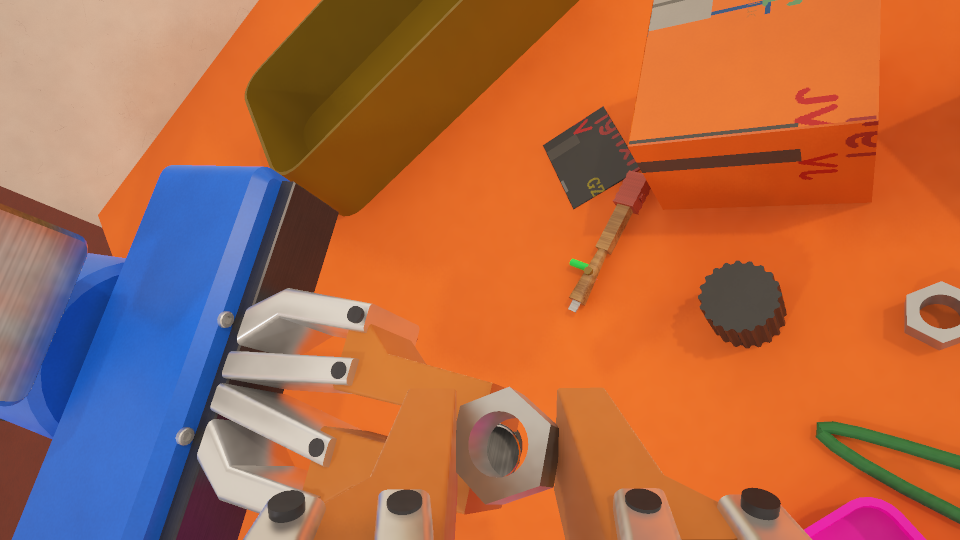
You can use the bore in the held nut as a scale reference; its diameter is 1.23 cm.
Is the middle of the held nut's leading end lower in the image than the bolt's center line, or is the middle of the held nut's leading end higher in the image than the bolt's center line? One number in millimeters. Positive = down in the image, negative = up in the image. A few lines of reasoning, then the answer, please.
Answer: Leading end at (514, 448), bolt at (493, 451)
Gap along the axis ≈ 4.3 mm
Pushed straight on, it lands at (514, 447)
Its miss has a component of 4.5 px up in the image
Scale that way ≈ 4.87 px/mm
Offset = 4.5 / 4.87 = 0.9 mm
Answer: -0.9

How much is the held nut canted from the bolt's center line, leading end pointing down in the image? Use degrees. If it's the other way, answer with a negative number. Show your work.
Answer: Leading end at (514, 448)
10 mm back along its center line: (498, 443)
If it were straight, that would be at (515, 450)
The difference has a component of 7.0 px up in the image
At about 5.47 px/mm, that's 7.0 / 5.47 = 1.3 mm
Its back end leans asin(1.3 / 10) = 7° that way, so its leading end points down in the image
Answer: 7

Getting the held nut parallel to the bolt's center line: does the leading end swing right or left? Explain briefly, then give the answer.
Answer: Leading end at (514, 448)
10 mm back along its center line: (498, 443)
If it were straight, that would be at (515, 450)
The difference has a component of 17.0 px left
At about 5.21 px/mm, that's 17.0 / 5.21 = 3.3 mm
Its back end leans asin(3.3 / 10) = 19° that way, so its leading end points right
Answer: left

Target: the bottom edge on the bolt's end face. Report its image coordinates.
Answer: (493, 480)

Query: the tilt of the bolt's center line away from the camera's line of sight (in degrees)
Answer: 3

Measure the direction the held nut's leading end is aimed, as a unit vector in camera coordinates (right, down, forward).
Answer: [0.37, 0.37, 0.85]

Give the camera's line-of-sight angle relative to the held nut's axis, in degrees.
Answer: 19

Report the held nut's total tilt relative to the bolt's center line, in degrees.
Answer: 21
